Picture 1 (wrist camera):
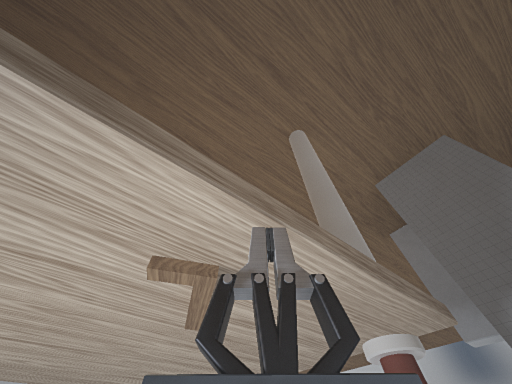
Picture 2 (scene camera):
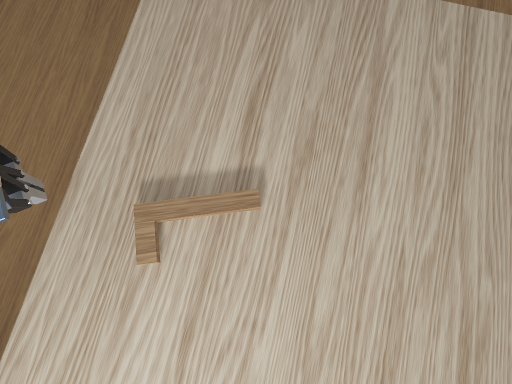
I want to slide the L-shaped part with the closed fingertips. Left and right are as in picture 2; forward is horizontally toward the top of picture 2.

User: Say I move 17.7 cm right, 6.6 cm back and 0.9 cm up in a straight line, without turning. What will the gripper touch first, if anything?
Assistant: Nothing
